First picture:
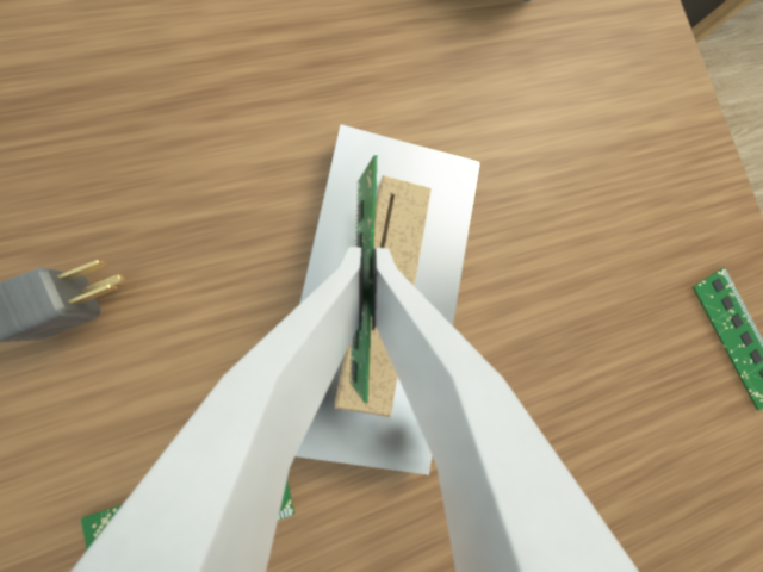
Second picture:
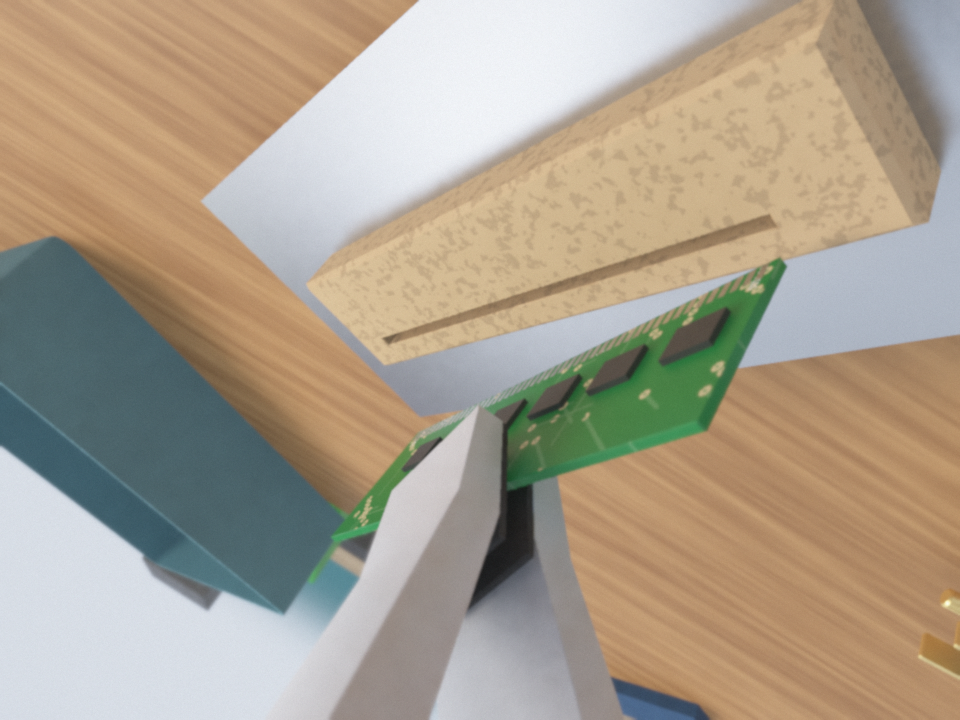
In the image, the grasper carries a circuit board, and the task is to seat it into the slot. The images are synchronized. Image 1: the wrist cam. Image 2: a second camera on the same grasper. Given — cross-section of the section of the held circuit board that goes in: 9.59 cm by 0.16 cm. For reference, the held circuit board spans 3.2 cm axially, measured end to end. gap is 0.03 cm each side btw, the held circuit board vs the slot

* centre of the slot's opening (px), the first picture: [375, 282]
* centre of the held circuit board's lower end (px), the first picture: [354, 280]
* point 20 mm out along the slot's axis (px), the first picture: [381, 277]
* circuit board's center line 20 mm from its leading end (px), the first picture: [364, 278]
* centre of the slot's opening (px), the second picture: [525, 298]
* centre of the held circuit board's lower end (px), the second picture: [551, 372]
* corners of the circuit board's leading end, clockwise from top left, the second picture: [423, 429], [764, 263], [771, 273], [428, 434]
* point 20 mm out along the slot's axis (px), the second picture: [474, 379]
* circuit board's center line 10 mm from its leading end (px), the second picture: [524, 408]
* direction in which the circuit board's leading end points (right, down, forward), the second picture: [0.51, -0.61, 0.60]
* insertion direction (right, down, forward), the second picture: [0.46, -0.72, 0.52]
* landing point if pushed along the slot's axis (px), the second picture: [571, 336]
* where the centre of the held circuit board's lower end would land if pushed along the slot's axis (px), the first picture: [353, 283]

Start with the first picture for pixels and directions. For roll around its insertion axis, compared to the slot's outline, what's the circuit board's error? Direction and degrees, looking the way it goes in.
Counterclockwise 9.9°

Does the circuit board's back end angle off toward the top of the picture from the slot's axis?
no

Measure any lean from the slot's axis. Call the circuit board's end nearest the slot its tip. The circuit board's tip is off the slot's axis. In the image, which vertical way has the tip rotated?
Up

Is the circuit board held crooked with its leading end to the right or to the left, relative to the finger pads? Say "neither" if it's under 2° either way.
left

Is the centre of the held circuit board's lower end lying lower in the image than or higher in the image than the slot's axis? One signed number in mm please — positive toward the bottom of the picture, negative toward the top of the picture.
1

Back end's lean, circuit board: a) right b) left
a

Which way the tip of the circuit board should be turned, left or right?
It should be turned to the right.

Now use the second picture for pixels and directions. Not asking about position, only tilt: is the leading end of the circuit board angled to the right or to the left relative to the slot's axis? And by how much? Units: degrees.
5.2° right

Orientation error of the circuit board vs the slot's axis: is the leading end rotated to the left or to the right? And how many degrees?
5.2° right
